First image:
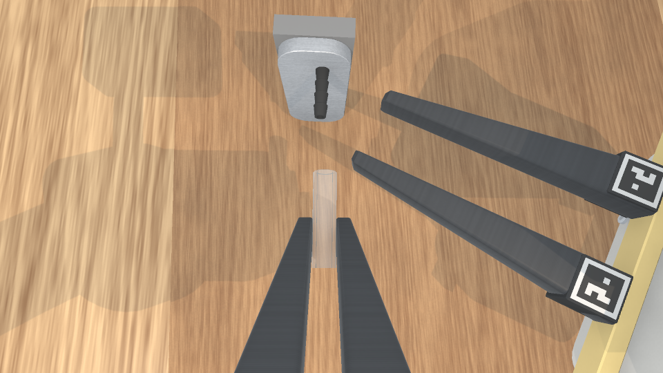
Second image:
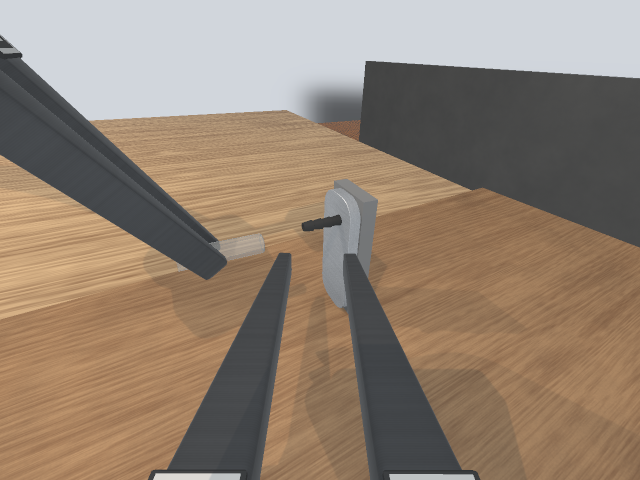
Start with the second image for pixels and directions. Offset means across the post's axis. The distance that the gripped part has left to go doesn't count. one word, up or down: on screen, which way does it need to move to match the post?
up
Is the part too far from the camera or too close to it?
Too close to the camera, by 1 mm.
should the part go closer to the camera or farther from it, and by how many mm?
farther from the camera, 1 mm
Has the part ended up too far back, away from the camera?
No
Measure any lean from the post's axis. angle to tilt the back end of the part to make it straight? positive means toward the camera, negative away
-2°
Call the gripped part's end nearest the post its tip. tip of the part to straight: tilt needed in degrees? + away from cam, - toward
-2°
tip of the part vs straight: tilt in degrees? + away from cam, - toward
+2°
